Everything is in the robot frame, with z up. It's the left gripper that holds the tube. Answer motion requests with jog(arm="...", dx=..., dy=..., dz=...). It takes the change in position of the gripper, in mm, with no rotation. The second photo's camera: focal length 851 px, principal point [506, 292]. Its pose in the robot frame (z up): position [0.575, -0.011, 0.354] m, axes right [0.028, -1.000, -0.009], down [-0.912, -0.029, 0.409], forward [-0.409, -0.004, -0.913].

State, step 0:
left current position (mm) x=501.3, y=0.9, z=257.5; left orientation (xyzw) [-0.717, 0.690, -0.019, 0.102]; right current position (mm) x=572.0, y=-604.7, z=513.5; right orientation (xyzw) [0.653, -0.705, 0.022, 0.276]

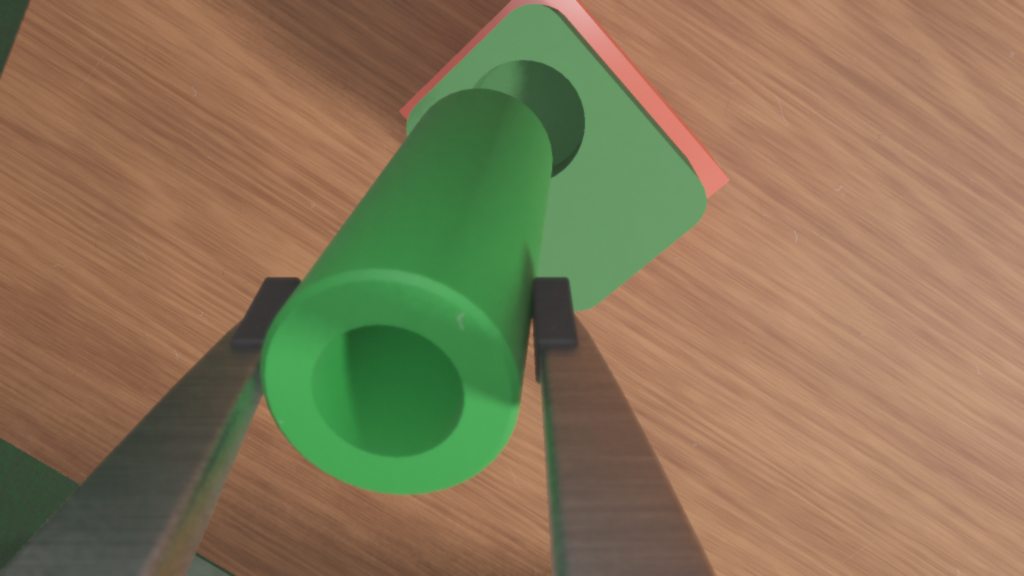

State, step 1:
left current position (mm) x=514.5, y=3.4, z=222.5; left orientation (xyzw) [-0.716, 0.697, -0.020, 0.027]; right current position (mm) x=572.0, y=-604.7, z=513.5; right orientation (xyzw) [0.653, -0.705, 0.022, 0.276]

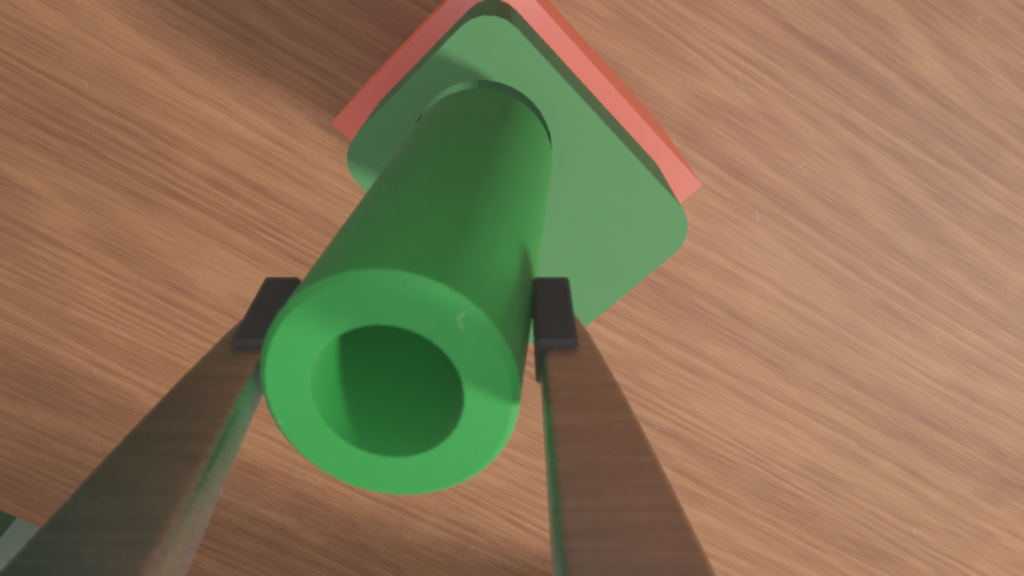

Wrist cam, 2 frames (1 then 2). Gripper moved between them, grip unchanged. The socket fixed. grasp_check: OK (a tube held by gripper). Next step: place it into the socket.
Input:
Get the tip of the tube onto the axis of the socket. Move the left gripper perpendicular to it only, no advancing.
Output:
jog(arm="left", dx=0.2, dy=0.0, dz=0.0)
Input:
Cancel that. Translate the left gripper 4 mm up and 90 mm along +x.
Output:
jog(arm="left", dx=90.0, dy=0.0, dz=4.0)
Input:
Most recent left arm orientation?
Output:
[-0.716, 0.697, -0.020, 0.027]
